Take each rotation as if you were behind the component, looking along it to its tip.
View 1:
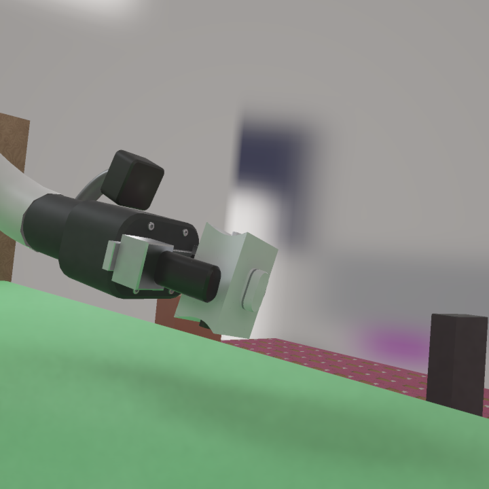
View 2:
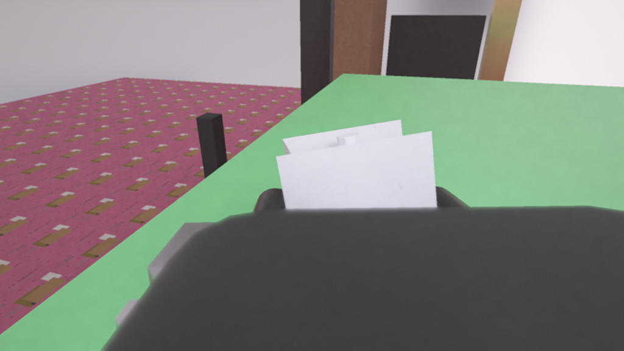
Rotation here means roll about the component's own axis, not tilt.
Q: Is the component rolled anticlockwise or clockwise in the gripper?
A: Anticlockwise
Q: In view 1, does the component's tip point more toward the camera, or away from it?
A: Toward
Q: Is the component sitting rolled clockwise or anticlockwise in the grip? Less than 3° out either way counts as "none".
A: Anticlockwise
